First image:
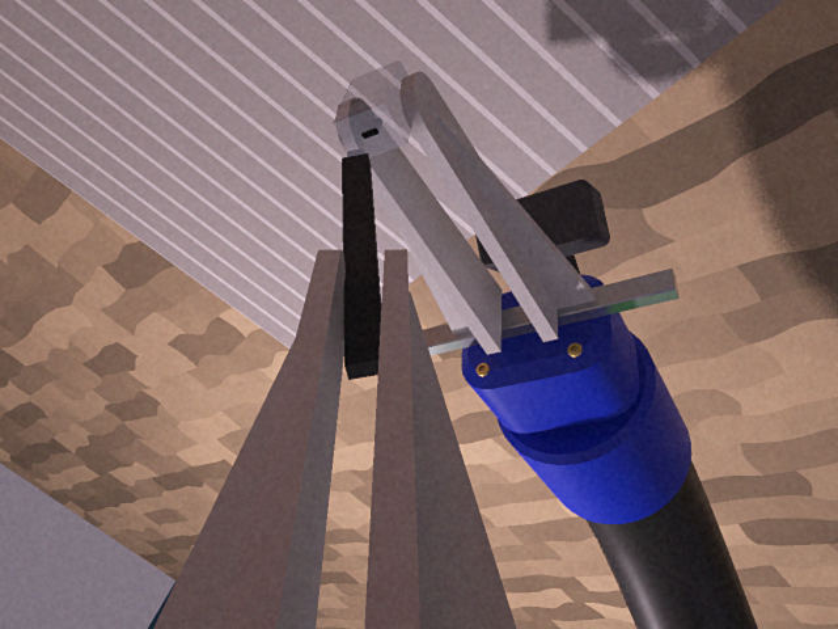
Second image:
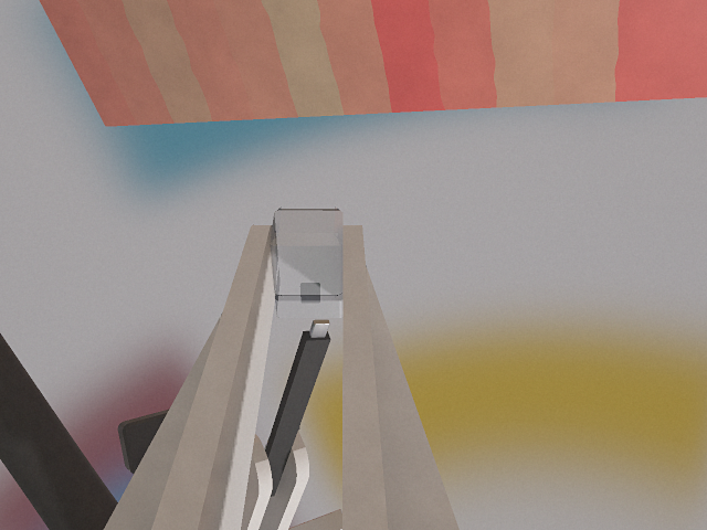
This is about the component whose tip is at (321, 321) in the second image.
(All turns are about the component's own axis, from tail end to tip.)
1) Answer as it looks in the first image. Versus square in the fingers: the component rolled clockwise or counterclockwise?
counterclockwise
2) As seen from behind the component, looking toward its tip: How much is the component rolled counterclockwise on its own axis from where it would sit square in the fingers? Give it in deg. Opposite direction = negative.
9
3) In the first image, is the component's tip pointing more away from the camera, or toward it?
away
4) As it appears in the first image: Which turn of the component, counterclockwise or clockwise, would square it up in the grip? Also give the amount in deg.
9° clockwise
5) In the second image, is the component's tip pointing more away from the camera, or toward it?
toward
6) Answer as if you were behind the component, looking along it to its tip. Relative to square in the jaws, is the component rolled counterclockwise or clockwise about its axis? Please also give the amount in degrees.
9° counterclockwise
